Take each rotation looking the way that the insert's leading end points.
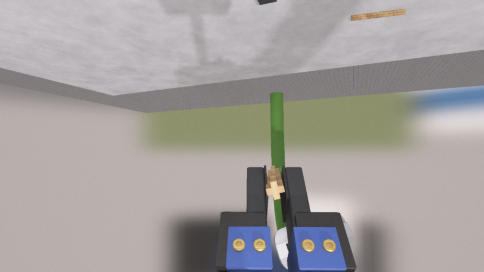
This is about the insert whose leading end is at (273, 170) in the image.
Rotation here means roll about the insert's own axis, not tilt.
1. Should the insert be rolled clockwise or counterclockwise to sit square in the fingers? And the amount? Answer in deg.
12° clockwise
